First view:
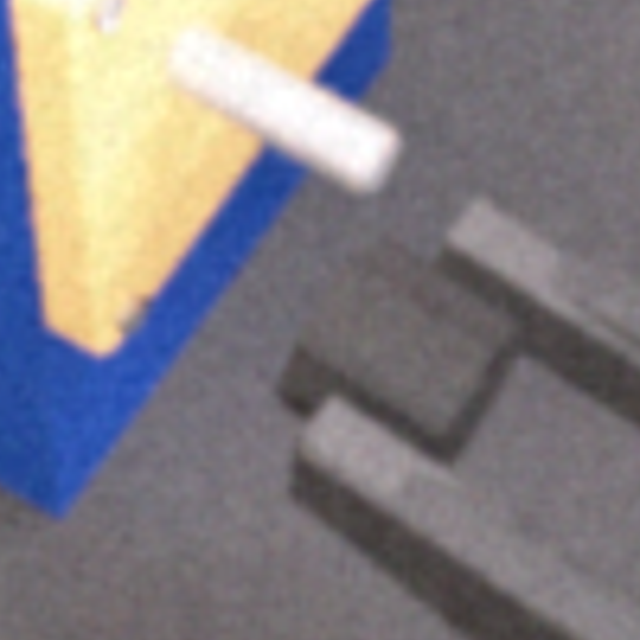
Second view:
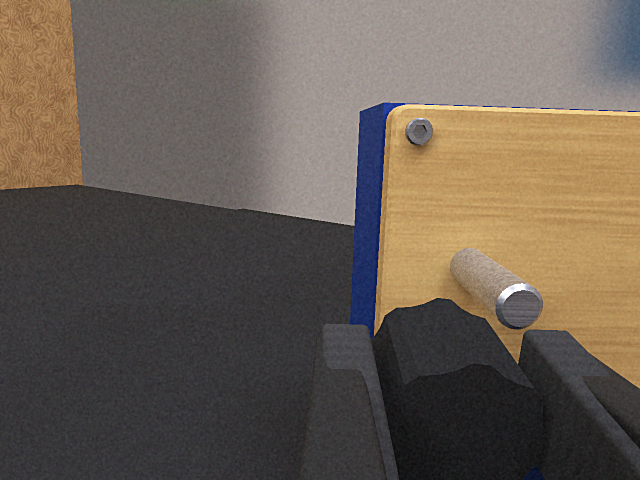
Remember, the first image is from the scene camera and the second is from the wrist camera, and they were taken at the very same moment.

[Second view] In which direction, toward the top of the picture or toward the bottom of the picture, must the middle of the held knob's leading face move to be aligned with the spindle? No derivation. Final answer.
Up
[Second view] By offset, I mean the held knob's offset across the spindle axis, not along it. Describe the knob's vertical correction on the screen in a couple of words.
Move it up
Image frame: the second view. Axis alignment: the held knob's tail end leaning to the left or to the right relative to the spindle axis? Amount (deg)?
2 degrees left
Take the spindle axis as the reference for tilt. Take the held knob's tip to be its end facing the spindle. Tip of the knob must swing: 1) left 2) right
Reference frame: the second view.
1
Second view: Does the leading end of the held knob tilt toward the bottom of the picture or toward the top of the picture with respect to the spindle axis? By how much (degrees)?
6 degrees up
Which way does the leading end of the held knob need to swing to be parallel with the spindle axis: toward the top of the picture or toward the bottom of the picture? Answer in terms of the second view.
Down
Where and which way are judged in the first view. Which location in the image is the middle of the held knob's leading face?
x=330, y=316
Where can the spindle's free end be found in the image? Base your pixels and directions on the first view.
x=383, y=166
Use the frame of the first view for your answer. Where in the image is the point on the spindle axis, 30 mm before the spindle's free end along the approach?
x=615, y=294
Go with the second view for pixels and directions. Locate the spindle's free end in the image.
x=521, y=308
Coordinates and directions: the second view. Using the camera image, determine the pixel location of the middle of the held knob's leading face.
x=429, y=360
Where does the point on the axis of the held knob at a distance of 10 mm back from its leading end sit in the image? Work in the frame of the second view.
x=444, y=397
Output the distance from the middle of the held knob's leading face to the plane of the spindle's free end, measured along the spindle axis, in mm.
2.6
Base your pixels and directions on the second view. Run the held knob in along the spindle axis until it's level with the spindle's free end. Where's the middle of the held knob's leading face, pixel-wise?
x=425, y=353
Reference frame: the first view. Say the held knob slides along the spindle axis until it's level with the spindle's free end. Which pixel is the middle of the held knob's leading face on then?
x=310, y=305
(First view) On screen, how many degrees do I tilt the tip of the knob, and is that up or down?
4°, down
